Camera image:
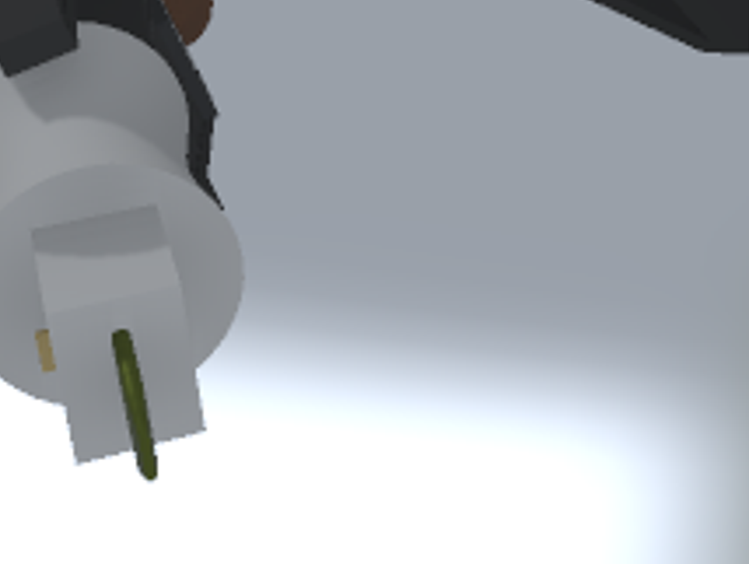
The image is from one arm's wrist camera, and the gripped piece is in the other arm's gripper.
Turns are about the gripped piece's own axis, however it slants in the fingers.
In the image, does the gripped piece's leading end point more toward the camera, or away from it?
toward
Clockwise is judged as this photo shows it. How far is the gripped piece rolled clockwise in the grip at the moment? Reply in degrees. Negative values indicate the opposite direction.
15
